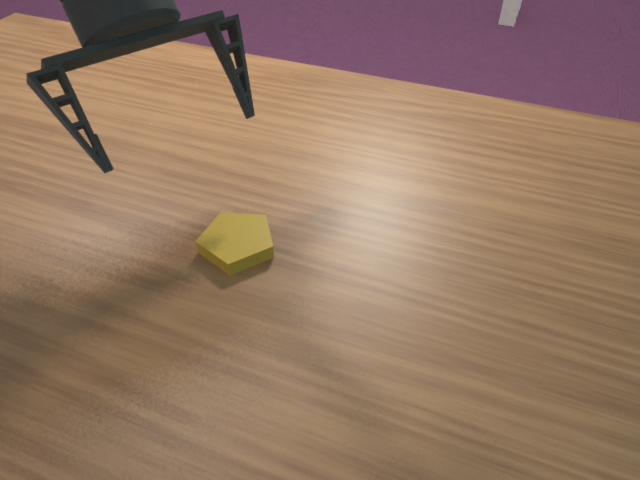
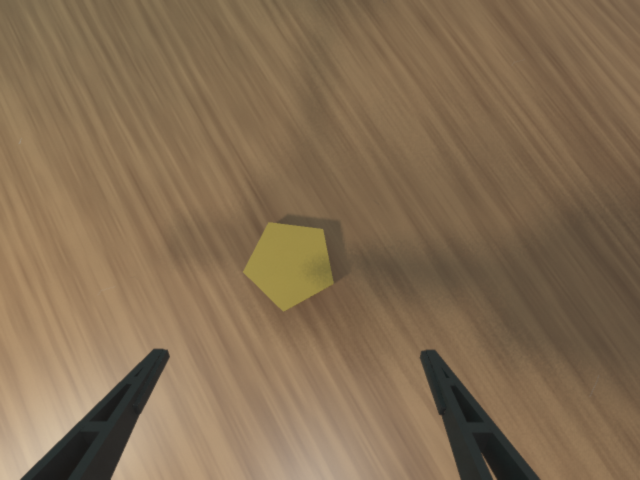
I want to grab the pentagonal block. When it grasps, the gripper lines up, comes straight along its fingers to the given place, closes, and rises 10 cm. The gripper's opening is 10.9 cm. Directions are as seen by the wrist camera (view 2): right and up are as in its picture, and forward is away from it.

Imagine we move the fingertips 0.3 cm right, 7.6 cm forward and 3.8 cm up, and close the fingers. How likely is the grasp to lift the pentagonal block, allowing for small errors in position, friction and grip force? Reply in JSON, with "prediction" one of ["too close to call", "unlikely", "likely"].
{"prediction": "too close to call"}
